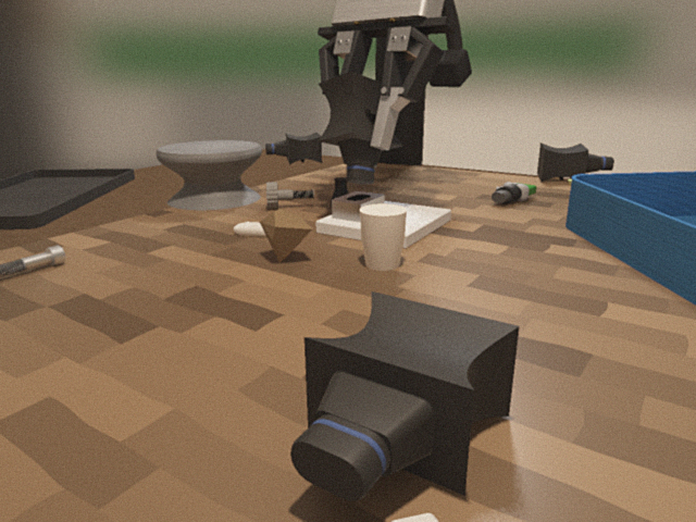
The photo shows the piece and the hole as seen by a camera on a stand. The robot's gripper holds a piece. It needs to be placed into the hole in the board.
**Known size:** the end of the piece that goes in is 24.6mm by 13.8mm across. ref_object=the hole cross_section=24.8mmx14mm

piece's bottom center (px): (360, 182)
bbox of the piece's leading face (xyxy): [347, 180, 373, 184]
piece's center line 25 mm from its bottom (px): (360, 149)
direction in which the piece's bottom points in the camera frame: [-0.01, 1.00, -0.02]
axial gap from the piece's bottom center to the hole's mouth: 13.2 mm
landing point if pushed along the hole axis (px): (360, 199)
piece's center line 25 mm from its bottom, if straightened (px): (360, 149)
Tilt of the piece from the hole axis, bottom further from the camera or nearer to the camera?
nearer
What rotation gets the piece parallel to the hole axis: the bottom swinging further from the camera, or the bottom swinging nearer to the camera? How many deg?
further, 20.9°
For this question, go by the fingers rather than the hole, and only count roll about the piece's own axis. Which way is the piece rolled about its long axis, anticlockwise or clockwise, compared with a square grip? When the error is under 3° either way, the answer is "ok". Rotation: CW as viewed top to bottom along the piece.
clockwise
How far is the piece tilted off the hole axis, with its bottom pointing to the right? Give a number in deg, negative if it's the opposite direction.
-0.6
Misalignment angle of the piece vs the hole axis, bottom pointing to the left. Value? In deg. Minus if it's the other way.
0.6
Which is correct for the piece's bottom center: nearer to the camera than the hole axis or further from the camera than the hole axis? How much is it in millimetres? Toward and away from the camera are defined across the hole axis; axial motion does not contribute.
Unclear from this view: somewhere between 18.0 mm nearer and 2.0 mm nearer. I'd look again from closer, or from another side.
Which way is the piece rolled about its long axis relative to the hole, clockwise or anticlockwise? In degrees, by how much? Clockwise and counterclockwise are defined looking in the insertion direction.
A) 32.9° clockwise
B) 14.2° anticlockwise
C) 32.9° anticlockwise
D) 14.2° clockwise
D
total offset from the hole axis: 6.3 mm
